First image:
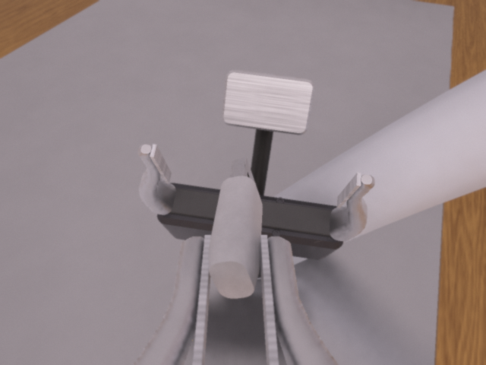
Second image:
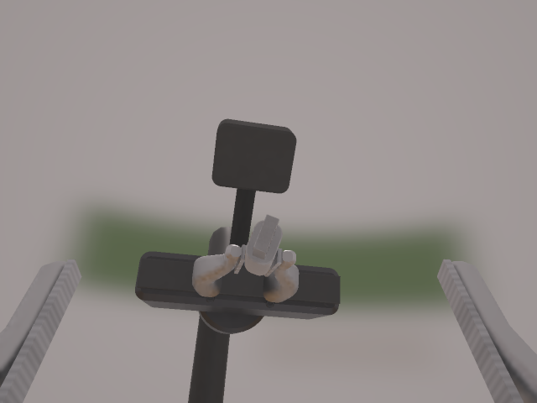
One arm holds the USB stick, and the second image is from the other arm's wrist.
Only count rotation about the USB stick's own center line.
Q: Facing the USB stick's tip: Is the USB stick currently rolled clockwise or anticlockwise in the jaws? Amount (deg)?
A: 17.2 degrees clockwise

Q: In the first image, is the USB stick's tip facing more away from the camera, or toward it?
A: away

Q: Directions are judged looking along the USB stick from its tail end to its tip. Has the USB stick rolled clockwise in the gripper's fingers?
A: no
